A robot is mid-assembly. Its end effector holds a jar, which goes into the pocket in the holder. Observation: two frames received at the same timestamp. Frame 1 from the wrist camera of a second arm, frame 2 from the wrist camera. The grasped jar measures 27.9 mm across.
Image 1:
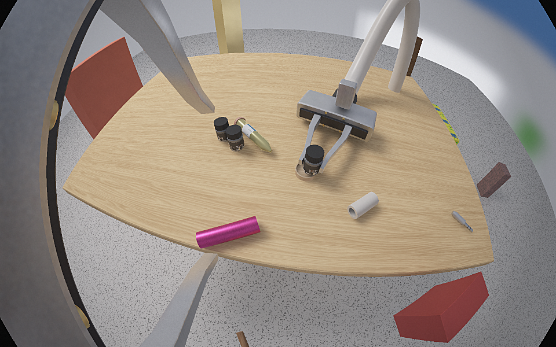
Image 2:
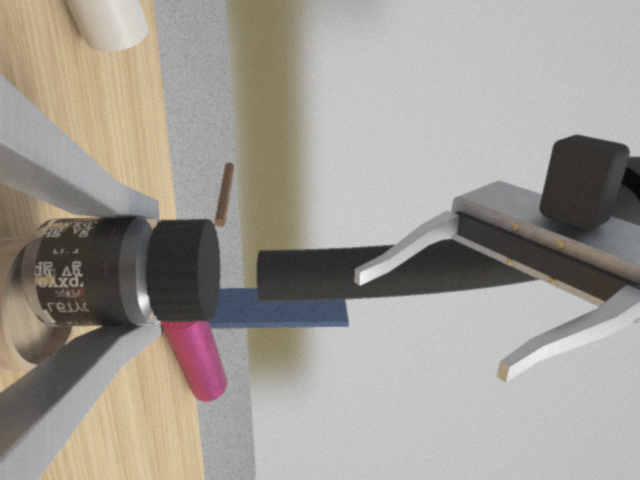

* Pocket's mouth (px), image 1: [306, 168]
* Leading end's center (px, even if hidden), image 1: [311, 169]
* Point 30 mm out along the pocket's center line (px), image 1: [308, 156]
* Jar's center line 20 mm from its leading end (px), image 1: [313, 160]
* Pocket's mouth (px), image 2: [46, 302]
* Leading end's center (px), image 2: [50, 271]
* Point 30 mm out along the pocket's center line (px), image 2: [160, 300]
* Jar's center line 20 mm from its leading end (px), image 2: [127, 270]
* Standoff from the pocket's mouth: 2 mm
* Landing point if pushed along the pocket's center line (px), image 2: [41, 272]
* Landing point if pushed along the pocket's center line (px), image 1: [311, 169]
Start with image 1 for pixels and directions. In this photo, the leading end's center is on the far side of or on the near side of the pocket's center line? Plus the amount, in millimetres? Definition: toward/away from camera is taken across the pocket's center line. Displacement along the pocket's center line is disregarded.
0 mm
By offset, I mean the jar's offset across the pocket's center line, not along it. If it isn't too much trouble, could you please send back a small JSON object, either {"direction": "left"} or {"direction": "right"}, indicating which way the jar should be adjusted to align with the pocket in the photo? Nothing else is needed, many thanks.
{"direction": "left"}
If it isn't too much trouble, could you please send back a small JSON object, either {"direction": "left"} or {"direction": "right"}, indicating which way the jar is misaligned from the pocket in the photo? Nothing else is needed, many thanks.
{"direction": "right"}
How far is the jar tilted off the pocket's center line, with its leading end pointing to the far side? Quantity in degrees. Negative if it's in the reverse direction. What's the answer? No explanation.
0
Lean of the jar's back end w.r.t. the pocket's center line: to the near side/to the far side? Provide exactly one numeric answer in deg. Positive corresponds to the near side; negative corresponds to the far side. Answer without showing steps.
0
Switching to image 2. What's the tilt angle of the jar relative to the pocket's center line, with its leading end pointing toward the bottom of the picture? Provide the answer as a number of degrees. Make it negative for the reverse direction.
0
